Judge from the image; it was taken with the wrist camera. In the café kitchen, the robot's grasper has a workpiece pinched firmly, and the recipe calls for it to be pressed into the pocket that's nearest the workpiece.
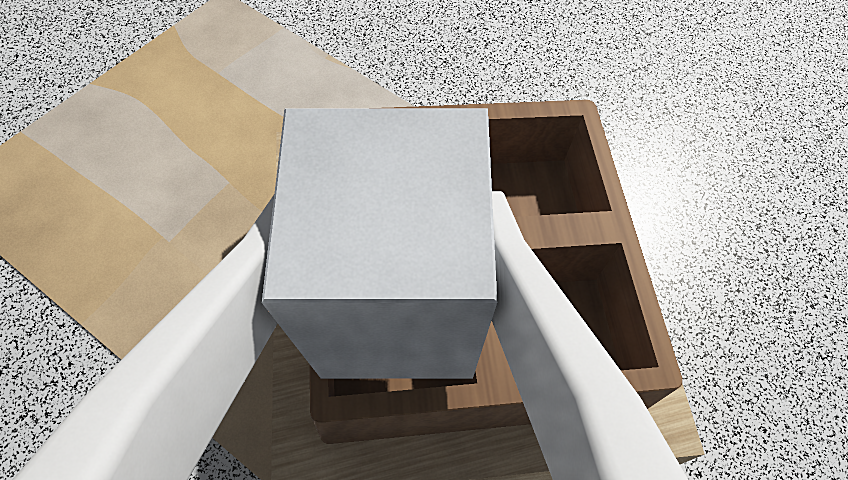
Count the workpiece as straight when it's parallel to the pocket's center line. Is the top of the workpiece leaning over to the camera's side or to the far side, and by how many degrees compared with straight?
To the camera's side, 5.4 degrees.
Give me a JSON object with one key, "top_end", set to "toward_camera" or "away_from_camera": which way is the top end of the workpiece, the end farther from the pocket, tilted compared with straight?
{"top_end": "toward_camera"}
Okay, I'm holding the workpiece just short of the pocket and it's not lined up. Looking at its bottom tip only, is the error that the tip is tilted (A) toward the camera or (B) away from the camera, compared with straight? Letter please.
B
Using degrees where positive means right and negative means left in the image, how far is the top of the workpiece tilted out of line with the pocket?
-3.5°
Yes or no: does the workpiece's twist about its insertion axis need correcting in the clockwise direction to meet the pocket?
No
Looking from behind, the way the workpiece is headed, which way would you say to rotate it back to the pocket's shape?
Counterclockwise.
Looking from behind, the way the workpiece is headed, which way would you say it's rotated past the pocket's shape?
Clockwise.
